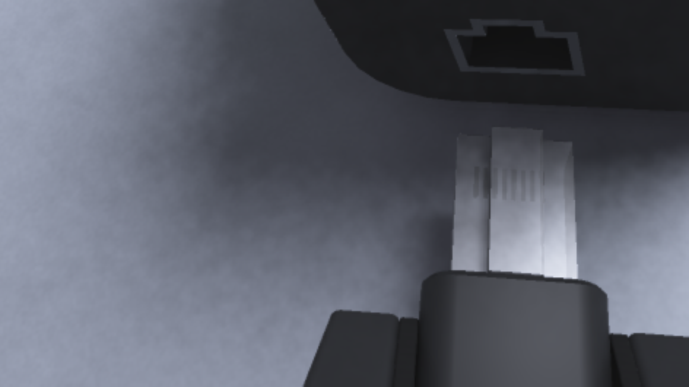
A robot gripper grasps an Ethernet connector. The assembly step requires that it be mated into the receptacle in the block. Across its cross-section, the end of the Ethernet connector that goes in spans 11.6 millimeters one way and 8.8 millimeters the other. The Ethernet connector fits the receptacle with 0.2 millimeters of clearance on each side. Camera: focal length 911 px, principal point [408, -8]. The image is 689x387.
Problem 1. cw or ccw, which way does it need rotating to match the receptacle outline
ccw
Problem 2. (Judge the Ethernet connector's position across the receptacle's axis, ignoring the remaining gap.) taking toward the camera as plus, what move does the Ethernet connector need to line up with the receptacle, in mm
+1.3 mm
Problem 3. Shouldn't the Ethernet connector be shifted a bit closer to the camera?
Yes
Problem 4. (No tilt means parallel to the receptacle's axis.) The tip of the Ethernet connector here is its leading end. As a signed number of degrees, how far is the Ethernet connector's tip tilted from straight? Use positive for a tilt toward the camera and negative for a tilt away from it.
-3°
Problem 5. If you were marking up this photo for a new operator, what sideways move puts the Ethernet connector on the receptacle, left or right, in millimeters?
Left, 1.0 mm
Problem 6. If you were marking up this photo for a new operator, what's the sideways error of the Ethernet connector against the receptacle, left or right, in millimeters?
Right, 1.0 mm
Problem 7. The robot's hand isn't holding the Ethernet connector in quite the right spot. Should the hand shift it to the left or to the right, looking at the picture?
It should shift it to the left.
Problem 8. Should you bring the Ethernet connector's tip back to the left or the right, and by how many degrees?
The right, 6°
